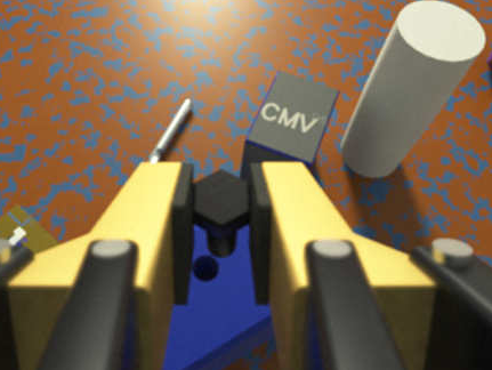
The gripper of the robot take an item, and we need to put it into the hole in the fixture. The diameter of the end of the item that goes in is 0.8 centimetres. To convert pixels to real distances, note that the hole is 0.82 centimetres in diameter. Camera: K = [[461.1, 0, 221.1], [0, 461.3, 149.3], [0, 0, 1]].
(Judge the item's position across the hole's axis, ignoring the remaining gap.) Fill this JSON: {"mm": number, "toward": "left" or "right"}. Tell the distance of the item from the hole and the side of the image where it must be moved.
{"mm": 4.0, "toward": "left"}

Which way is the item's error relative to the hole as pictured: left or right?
Right

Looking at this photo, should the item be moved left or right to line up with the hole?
It should be moved left.

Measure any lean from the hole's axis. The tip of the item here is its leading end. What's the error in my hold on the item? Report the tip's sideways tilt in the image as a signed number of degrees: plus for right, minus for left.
2°

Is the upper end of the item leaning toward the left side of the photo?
Yes

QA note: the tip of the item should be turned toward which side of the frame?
Left

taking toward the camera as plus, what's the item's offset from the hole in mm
+0.7 mm

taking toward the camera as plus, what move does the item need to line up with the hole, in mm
-0.7 mm

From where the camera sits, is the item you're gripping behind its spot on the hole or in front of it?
In front
